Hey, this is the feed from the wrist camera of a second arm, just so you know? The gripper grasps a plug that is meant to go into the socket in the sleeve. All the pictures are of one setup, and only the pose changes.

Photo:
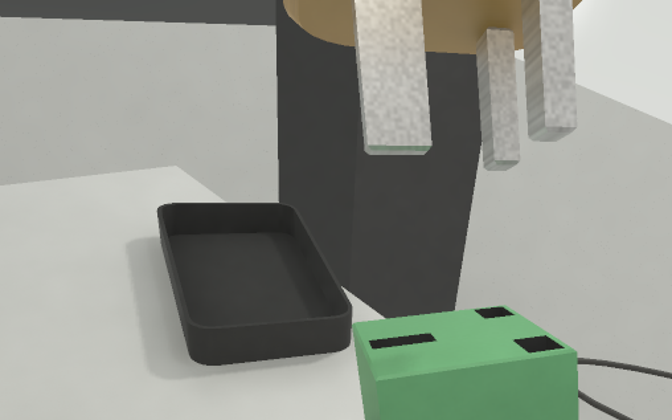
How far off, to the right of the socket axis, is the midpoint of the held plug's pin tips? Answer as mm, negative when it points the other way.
2.5

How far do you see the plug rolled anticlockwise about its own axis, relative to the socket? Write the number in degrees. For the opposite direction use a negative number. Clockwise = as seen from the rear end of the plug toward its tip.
0
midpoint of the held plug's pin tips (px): (455, 153)

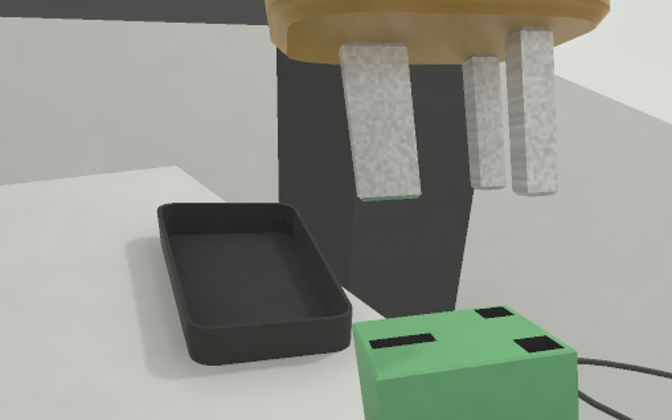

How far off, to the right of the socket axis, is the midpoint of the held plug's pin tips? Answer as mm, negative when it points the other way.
0.4

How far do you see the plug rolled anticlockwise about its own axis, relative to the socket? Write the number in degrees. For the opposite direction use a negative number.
0
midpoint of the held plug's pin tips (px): (444, 195)

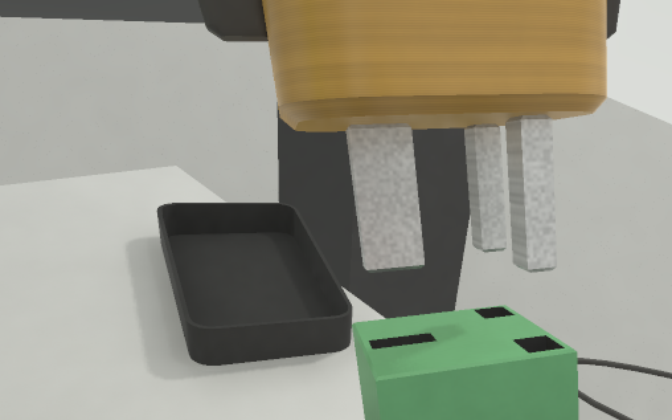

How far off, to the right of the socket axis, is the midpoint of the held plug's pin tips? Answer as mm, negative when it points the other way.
0.0

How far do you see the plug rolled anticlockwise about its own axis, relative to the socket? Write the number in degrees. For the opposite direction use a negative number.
0
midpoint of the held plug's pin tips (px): (446, 264)

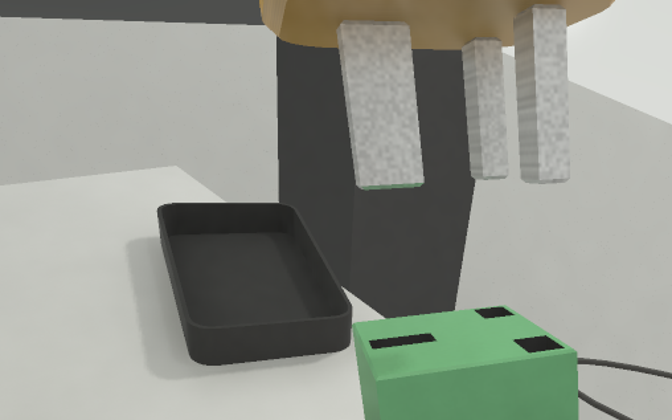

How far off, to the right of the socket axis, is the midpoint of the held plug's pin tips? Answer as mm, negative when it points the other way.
1.0

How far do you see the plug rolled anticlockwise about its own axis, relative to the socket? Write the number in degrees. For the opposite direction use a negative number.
2
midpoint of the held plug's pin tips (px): (447, 184)

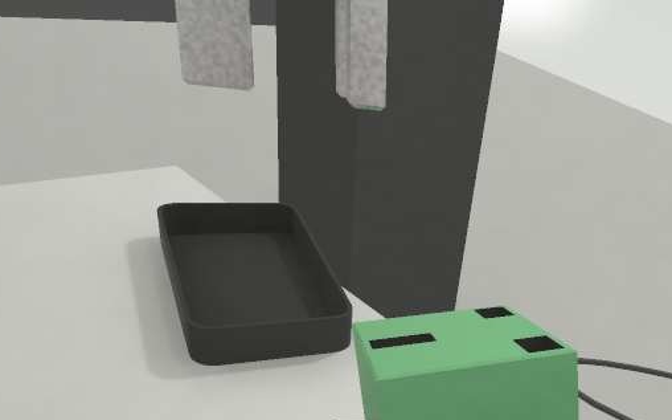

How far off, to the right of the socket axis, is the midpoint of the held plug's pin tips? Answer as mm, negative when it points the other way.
-19.1

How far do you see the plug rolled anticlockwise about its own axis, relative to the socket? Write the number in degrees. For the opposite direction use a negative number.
-1
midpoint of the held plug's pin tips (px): (282, 93)

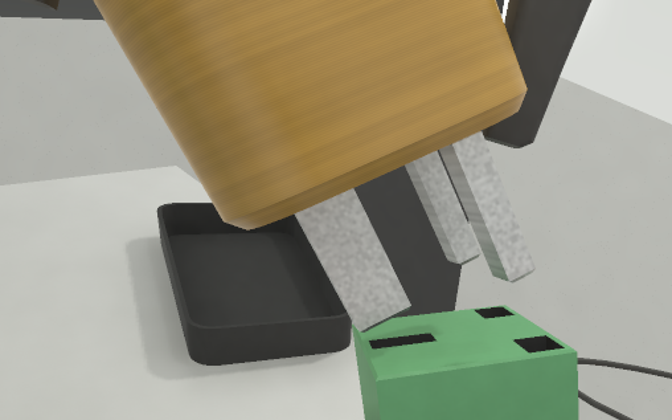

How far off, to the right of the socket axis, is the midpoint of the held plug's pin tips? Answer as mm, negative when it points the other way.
-2.6

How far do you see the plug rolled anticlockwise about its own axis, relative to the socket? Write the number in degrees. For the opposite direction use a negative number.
4
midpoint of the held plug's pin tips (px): (431, 295)

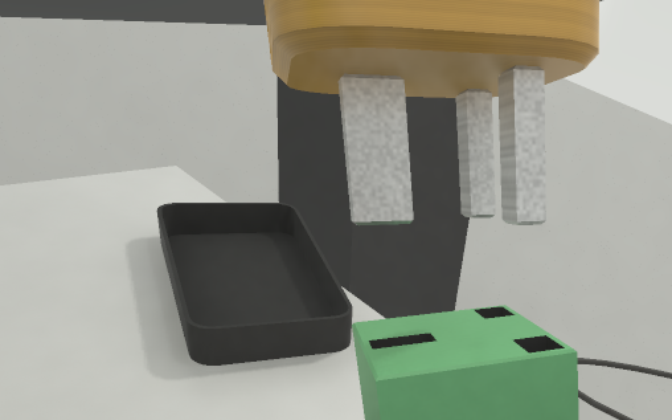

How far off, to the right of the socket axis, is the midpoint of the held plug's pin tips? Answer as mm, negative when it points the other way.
-1.1

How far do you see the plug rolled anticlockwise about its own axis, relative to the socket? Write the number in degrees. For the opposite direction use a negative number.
1
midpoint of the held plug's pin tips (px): (435, 222)

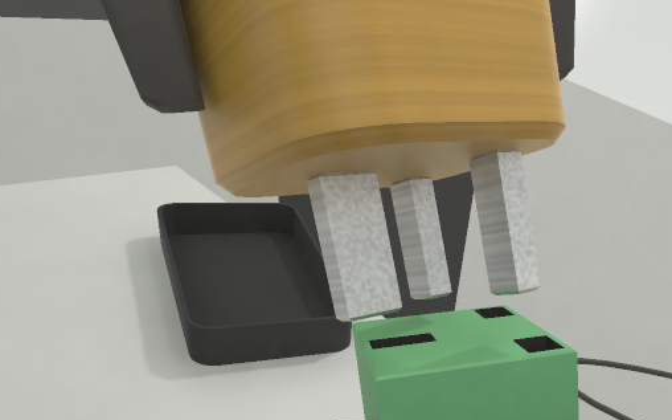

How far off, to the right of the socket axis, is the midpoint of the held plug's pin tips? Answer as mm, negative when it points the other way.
-4.8

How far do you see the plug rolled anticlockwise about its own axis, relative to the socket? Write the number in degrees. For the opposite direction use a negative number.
22
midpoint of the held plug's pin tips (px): (417, 306)
